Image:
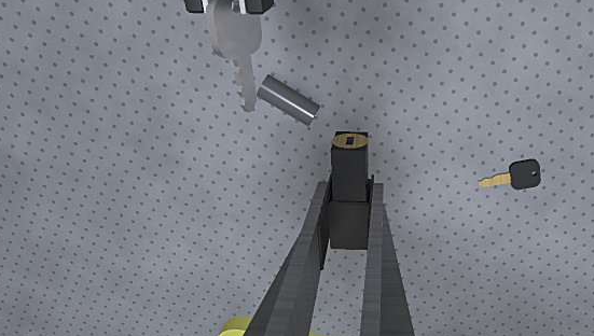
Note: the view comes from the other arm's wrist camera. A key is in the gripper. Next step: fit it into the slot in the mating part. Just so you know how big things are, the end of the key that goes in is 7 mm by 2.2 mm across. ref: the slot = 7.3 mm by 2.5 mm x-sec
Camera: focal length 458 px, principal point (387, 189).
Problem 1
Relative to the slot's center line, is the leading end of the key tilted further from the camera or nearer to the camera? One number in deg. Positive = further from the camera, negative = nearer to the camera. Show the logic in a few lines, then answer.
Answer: If it were straight, the key would be seen about 71° from end-on
It's seen about 69° from end-on
Its tail end leans 71 - 69 = 2° nearer to the camera, so its leading end points further from the camera
=> +2
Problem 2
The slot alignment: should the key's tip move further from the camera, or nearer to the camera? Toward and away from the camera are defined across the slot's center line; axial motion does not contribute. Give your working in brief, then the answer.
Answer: Leading end at (248, 110), slot at (350, 140)
Gap along the axis ≈ 9.7 mm
Pushed straight in, it lands at (252, 137)
Its miss has a component of 8.9 px further from the camera
Scale that way ≈ 1.11 px/mm
Offset = 8.9 / 1.11 = 8.0 mm
=> Nearer
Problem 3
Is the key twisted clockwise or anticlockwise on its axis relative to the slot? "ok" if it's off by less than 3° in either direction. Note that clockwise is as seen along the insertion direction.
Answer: Clockwise
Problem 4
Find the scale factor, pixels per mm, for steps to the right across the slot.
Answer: 2.8
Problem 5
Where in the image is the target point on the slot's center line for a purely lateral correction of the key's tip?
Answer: (349, 114)
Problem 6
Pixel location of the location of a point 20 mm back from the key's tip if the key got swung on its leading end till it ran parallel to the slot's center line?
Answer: (240, 51)
